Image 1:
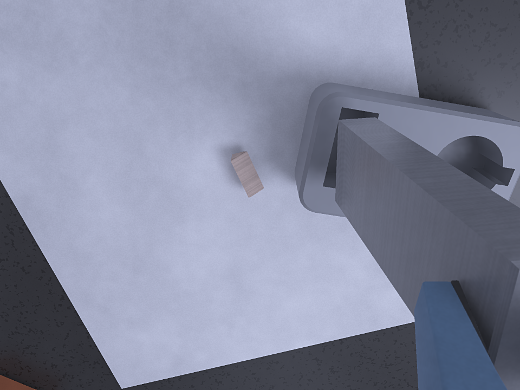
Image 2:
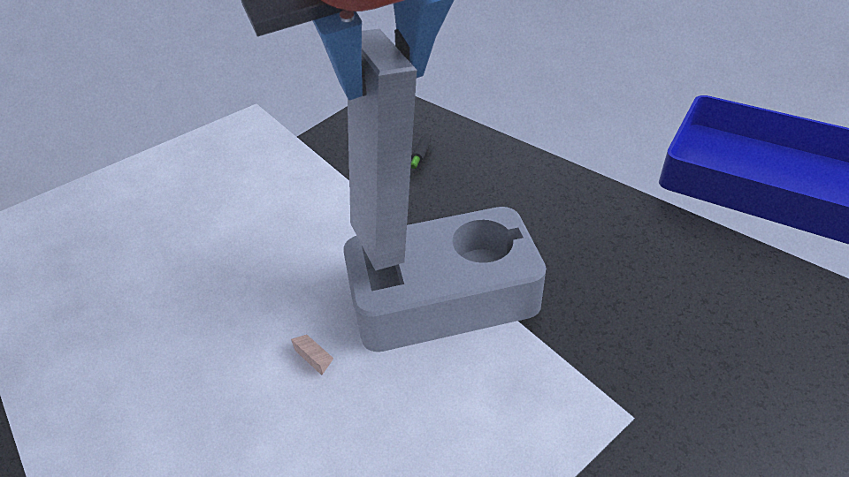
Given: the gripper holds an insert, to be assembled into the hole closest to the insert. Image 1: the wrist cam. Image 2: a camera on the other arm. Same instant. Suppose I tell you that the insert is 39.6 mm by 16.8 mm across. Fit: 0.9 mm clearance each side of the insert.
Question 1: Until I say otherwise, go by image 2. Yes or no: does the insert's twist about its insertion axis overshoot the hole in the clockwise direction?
No

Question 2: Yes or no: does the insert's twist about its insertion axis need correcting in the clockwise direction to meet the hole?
Yes

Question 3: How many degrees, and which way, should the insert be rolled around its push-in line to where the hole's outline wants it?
12° clockwise.

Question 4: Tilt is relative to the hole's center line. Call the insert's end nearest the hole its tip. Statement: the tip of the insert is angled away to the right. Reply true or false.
false

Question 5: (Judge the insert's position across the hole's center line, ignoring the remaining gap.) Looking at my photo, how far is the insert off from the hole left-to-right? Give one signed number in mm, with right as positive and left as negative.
-1.2 mm

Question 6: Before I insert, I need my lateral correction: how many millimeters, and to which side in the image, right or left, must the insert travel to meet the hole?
1.2 mm, right
